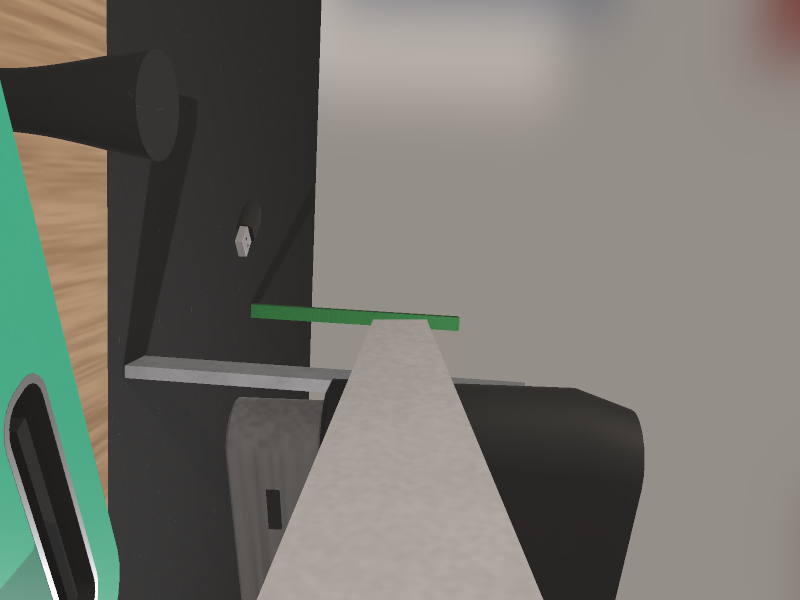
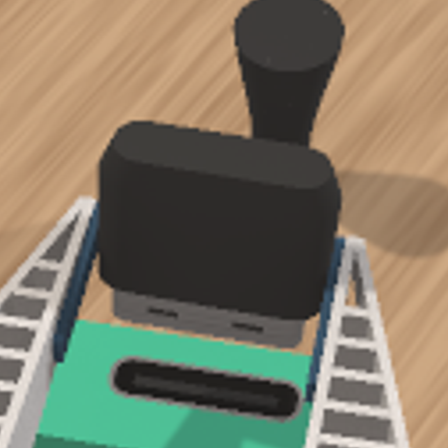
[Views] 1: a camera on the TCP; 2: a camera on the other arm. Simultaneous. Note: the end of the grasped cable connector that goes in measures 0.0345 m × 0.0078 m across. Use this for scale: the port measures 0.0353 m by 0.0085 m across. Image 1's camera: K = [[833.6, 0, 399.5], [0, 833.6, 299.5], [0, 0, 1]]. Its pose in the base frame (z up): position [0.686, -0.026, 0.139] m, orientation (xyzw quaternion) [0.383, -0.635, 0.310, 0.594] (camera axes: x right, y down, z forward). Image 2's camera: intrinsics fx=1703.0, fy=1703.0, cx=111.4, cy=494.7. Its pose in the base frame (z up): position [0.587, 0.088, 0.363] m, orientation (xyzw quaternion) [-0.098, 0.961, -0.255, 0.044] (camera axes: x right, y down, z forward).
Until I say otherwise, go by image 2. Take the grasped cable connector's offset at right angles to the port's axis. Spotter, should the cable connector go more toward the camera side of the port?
No
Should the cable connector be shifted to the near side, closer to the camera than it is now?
No
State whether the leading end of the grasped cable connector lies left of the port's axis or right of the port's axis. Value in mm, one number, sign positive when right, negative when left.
0
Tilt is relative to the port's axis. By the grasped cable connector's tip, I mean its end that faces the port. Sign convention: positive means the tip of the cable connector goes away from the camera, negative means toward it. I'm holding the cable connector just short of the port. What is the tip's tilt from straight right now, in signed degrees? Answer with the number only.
1.5
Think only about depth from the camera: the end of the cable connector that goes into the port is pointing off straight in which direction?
Away from the camera
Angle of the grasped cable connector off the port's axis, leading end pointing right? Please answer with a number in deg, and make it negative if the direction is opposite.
-1.3
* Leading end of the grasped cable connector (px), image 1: (243, 532)
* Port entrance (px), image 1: (57, 520)
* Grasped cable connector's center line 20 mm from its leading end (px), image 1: (424, 539)
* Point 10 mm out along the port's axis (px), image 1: (146, 520)
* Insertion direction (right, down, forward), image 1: [-1.00, 0.00, 0.00]
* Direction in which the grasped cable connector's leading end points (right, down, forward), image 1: [-1.00, -0.04, 0.01]
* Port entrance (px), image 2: (205, 388)
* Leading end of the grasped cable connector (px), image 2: (207, 319)
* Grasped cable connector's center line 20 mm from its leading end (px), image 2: (214, 242)
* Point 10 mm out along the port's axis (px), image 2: (207, 353)
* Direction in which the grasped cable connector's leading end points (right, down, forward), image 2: [-0.01, 0.57, 0.82]
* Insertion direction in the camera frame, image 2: [0.01, 0.59, 0.81]
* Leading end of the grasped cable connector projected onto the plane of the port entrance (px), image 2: (203, 395)
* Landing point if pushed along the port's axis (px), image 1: (51, 531)
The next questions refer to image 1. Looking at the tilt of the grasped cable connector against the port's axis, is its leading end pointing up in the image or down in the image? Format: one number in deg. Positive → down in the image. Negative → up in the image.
-2.0
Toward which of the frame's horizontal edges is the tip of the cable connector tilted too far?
Toward the top edge
